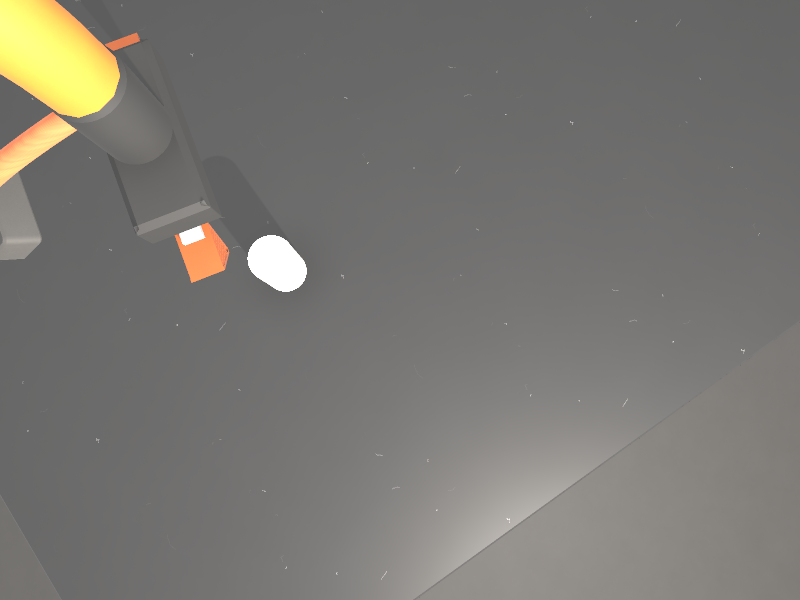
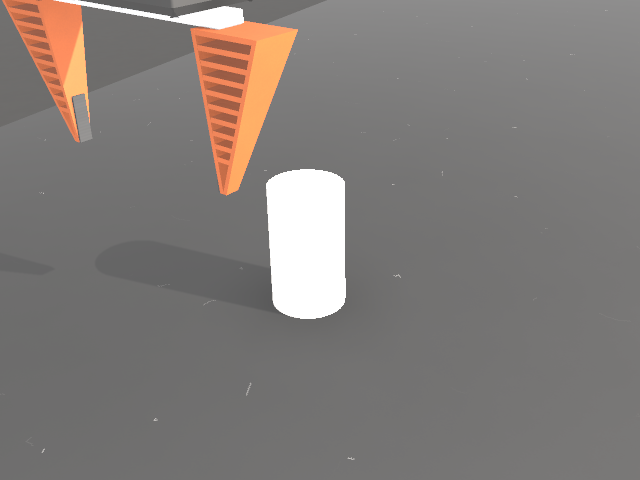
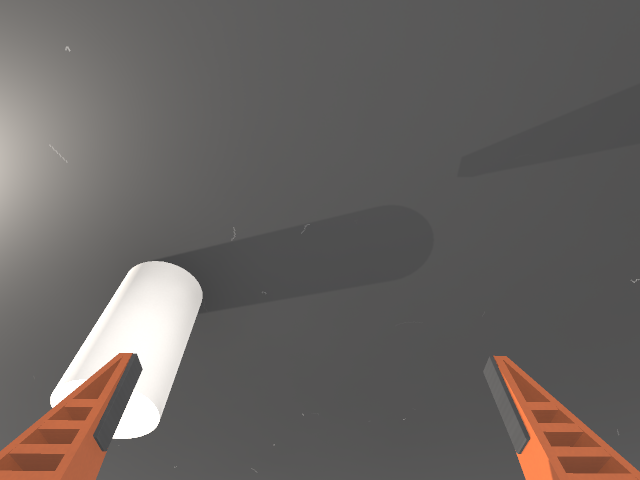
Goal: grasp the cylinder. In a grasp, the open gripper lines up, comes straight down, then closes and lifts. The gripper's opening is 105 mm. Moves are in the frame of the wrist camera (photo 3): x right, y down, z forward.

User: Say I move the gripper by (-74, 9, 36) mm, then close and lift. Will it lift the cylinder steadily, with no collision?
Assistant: Yes

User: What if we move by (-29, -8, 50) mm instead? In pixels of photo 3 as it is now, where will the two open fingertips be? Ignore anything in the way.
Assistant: (127, 305) and (370, 307)

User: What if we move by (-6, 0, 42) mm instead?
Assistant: (174, 329) and (428, 331)

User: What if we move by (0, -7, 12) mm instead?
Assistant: (157, 329) and (470, 332)

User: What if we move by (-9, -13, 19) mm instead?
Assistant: (141, 307) and (438, 310)

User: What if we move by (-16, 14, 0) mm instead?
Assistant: (87, 408) and (433, 410)

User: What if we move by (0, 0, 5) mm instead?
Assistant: (147, 354) and (478, 357)

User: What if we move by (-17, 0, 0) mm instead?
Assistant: (83, 360) and (429, 363)
